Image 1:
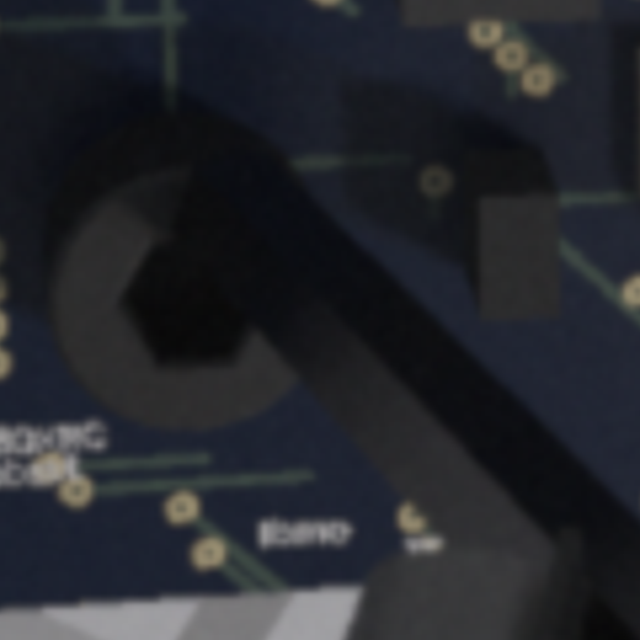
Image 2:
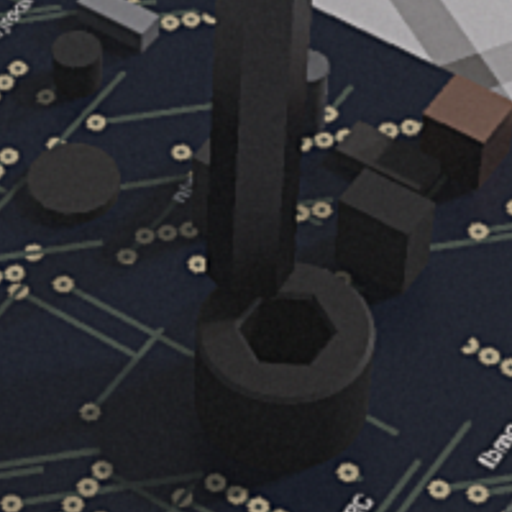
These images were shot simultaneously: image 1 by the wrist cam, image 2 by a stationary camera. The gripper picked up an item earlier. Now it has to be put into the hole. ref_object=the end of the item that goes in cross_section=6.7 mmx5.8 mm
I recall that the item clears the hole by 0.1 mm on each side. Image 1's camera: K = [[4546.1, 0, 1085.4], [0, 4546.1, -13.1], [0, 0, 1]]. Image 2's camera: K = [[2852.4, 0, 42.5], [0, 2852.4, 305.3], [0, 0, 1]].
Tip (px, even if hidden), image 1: (236, 211)
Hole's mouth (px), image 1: (190, 302)
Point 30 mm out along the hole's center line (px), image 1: (227, 548)
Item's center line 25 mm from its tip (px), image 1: (365, 348)
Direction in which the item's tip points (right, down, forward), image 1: [-0.39, -0.19, 0.90]
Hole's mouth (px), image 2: (285, 328)
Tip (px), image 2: (249, 275)
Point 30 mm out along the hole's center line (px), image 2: (299, 55)
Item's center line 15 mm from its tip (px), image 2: (257, 120)
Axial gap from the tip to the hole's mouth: 0.0006 m
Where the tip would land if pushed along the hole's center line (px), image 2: (248, 280)
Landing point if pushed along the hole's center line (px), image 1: (236, 207)

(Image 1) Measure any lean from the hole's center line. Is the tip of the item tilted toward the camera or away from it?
away

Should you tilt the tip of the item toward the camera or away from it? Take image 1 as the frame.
toward

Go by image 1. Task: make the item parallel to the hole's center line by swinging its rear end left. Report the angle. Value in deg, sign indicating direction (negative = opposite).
10

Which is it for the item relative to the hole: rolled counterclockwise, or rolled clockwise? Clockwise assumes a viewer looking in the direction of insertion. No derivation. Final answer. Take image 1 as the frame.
Counterclockwise

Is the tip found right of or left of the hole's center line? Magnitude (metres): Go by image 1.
0.0028 m right

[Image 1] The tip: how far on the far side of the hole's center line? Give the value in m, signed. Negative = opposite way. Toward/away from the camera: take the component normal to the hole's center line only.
-0.0044

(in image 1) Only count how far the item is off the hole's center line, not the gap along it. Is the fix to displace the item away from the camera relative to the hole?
Yes

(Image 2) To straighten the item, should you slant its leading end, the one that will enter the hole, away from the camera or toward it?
away

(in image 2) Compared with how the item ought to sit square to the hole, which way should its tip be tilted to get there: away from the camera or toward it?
Away from the camera
